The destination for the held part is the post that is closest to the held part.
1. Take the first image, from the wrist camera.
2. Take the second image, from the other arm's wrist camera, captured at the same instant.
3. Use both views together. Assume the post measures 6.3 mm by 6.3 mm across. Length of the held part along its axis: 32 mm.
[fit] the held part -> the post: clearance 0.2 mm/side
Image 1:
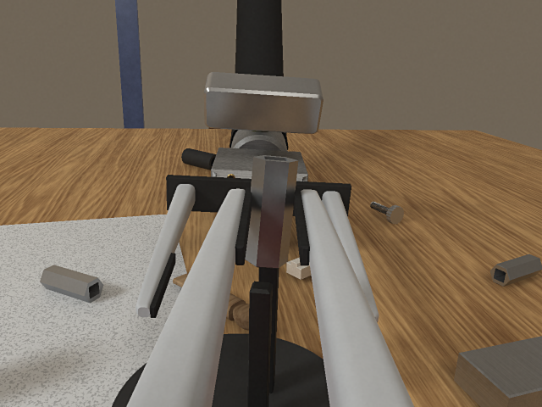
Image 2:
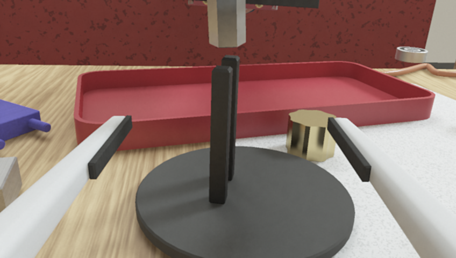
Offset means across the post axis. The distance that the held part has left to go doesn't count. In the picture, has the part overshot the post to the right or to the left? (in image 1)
It has overshot to the right.
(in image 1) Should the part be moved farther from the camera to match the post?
No
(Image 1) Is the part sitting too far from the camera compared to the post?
Yes
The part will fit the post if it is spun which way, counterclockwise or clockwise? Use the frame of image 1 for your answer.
clockwise
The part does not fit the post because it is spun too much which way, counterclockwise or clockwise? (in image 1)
counterclockwise
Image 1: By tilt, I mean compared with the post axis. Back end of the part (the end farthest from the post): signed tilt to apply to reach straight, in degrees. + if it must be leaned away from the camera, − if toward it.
-5°
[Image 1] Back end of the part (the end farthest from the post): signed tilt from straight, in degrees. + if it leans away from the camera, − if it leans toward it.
5°
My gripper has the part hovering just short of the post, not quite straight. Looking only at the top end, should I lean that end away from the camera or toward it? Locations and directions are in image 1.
Toward the camera.
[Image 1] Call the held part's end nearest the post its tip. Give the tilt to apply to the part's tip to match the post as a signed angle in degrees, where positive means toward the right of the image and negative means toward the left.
+4°
